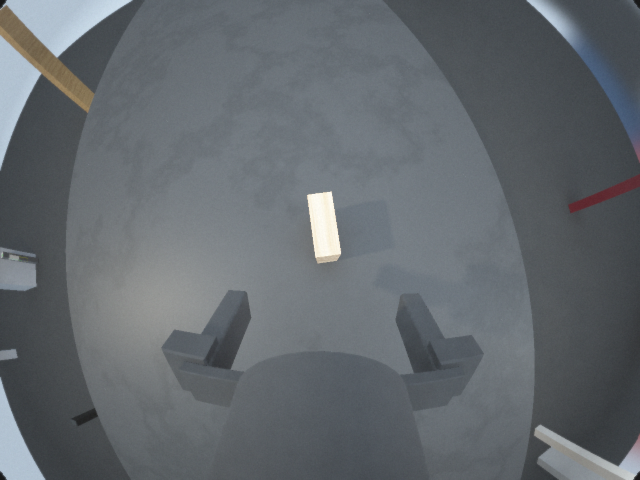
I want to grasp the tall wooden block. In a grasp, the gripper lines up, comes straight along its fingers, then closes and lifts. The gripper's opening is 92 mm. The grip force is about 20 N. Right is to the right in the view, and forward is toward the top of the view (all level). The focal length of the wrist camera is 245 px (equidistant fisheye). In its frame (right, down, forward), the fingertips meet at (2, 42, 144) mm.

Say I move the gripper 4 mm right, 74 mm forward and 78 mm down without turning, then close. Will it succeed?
Yes.

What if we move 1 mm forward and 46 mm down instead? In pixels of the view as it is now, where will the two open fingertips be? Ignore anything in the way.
(266, 299) and (380, 301)

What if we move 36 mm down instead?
(263, 301) and (384, 303)
